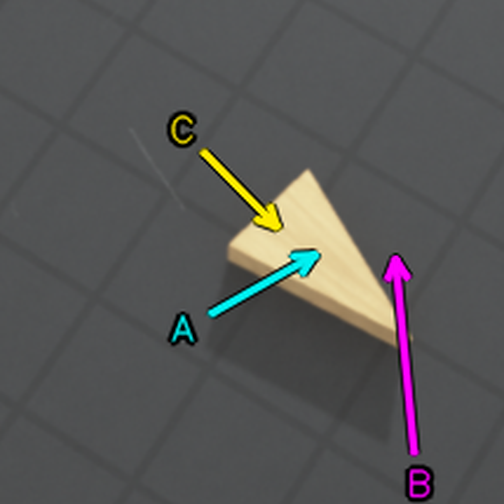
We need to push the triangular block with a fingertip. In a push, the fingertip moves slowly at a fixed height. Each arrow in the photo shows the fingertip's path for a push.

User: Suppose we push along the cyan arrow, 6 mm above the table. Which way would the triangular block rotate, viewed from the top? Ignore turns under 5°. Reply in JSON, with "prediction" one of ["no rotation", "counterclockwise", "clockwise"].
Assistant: {"prediction": "clockwise"}
